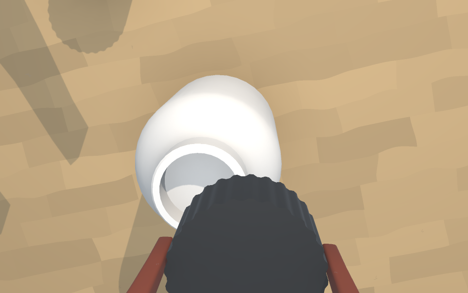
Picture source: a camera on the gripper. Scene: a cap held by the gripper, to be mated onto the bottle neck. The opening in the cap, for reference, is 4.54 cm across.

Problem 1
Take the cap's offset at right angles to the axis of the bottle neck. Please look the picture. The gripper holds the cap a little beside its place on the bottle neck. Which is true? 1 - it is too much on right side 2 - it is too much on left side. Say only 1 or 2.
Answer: 1
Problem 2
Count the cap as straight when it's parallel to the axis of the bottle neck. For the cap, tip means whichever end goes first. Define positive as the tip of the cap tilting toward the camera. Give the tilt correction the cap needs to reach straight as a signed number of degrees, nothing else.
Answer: 2
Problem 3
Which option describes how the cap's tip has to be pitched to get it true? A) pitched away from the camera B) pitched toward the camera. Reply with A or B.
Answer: B
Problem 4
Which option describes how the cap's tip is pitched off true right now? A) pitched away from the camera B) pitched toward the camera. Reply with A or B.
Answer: A
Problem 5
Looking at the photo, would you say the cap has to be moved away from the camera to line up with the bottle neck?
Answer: No
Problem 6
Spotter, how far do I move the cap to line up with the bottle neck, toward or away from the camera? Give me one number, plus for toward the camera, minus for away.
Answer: +1 mm
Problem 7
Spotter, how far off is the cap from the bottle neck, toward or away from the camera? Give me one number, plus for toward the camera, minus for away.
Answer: -1 mm
